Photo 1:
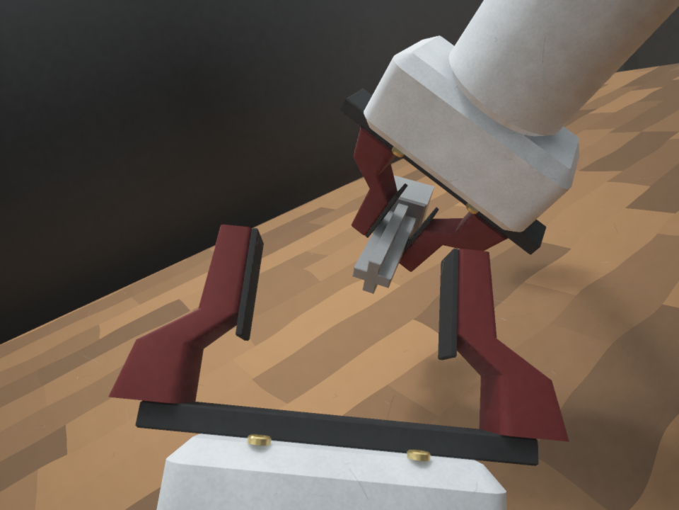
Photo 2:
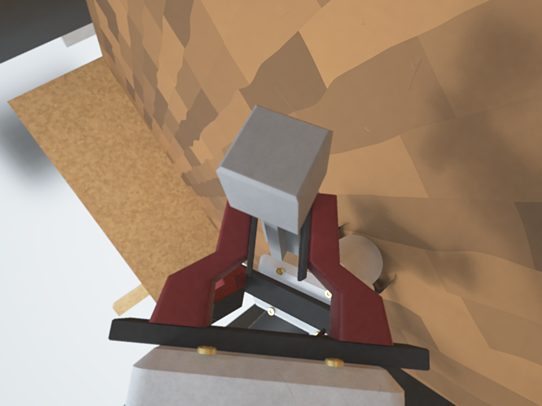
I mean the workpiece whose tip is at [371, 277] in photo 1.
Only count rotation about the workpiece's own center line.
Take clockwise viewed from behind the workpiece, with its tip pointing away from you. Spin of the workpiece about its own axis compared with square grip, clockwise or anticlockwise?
clockwise
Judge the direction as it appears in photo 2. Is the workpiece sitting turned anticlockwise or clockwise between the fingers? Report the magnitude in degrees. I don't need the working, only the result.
clockwise, 21°
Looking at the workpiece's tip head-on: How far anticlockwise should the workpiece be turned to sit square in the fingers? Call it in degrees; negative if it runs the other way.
-21
